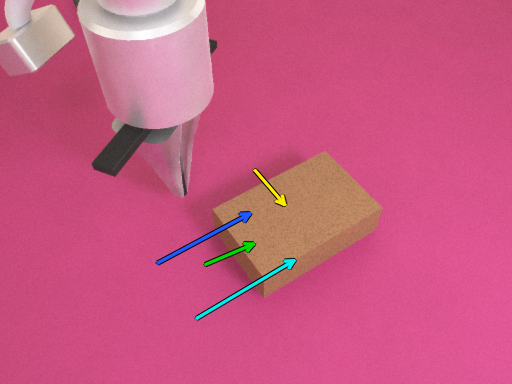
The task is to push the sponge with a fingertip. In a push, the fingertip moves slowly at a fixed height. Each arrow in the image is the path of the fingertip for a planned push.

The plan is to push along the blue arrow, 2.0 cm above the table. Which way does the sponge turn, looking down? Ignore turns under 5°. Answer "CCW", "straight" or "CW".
CW

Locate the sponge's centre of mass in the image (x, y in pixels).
(296, 219)
